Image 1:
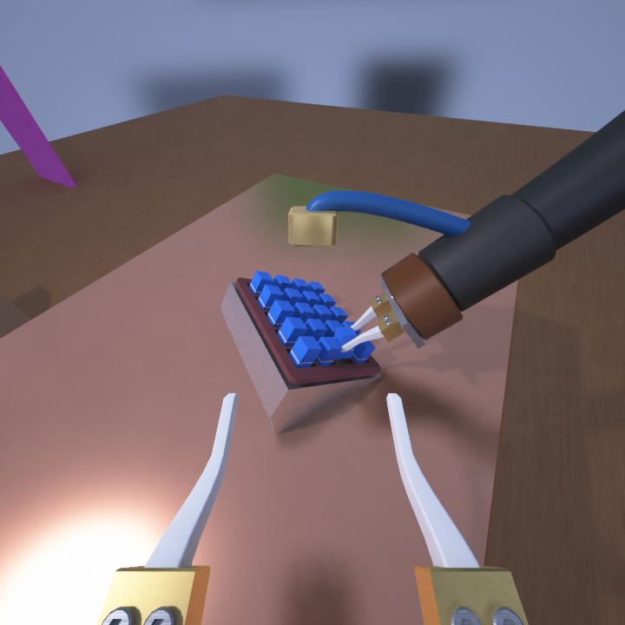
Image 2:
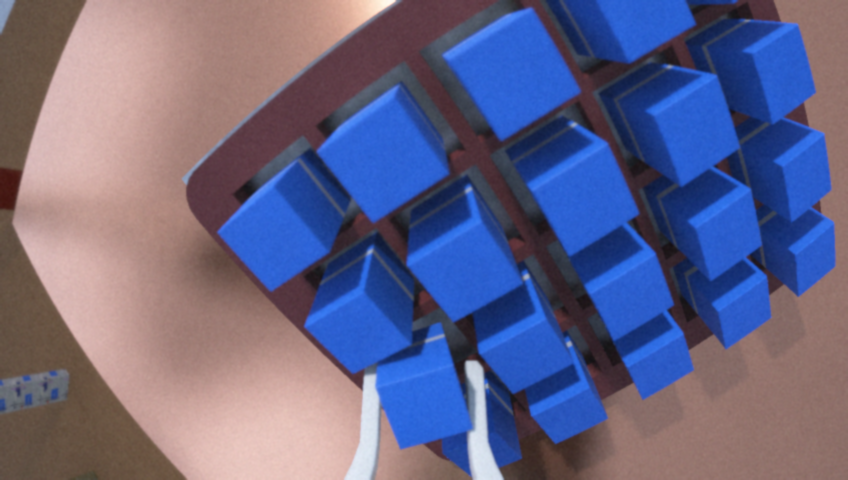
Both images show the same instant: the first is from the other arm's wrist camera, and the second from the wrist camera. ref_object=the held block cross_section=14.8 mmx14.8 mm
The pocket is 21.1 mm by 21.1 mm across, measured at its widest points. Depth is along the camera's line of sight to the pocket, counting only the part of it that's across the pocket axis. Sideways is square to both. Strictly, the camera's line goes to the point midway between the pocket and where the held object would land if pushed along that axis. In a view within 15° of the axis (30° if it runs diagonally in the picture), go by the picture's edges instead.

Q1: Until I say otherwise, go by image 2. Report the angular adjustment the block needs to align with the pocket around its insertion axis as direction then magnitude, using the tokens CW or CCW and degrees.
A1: CCW 18
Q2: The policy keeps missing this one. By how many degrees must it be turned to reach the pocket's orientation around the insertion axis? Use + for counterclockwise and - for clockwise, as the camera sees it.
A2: 18°
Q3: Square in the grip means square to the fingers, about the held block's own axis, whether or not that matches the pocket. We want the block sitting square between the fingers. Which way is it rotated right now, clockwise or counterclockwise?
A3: Right now it's rotated counterclockwise, by 17°.
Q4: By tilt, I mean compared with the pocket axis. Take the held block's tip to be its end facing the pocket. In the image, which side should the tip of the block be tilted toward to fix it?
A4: Right
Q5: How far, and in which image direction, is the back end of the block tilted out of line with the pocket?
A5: 3° to the right
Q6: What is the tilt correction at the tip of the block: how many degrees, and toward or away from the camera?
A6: 19° toward the camera
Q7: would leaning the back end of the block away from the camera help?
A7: yes
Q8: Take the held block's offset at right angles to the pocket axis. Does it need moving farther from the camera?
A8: Yes.
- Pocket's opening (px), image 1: (340, 355)
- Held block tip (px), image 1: (341, 353)
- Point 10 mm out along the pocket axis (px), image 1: (346, 348)
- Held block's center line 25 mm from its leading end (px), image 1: (346, 330)
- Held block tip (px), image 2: (419, 358)
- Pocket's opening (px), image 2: (428, 354)
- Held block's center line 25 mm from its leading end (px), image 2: (425, 409)
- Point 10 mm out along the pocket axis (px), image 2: (428, 383)
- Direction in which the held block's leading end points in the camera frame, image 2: [-0.05, -0.12, 0.99]
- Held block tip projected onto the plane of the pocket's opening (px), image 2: (420, 349)
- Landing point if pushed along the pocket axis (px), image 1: (339, 356)
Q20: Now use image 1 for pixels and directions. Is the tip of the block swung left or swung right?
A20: It's swung right.
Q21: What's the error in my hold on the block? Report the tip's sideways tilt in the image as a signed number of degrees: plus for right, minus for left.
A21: 19°
